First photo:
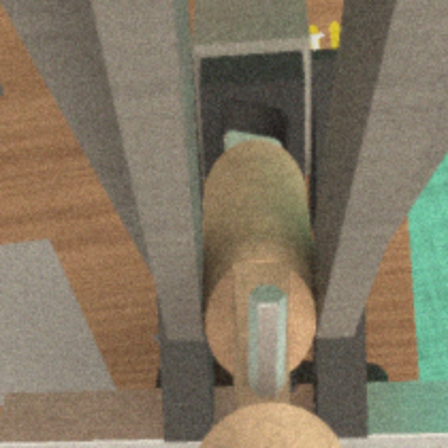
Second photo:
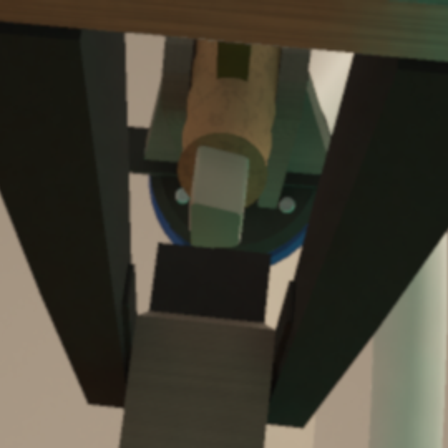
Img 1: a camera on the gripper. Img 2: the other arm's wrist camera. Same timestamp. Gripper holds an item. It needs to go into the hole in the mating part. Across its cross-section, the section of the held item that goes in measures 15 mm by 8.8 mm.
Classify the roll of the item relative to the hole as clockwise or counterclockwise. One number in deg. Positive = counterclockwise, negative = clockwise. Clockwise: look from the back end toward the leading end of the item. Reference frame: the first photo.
-2
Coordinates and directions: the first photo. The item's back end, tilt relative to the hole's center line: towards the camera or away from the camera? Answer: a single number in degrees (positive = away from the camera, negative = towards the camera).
1
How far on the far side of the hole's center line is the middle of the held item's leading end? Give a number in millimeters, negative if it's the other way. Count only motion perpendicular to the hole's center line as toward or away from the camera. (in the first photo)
-2.6
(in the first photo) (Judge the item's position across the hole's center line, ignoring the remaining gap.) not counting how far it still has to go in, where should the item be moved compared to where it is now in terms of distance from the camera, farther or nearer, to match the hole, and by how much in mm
farther, 2.6 mm
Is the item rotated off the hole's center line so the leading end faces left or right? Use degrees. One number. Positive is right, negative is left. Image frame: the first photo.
-1
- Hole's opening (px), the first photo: (254, 147)
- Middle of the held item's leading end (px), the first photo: (252, 170)
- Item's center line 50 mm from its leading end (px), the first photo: (263, 380)
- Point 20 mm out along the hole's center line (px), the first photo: (255, 210)
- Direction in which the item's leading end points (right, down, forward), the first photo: [0.06, -0.66, 0.75]
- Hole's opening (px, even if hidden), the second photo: (210, 285)
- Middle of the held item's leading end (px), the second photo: (215, 228)
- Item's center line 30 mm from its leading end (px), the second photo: (235, 77)
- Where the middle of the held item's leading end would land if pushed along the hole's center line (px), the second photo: (207, 292)
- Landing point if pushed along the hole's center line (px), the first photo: (251, 133)
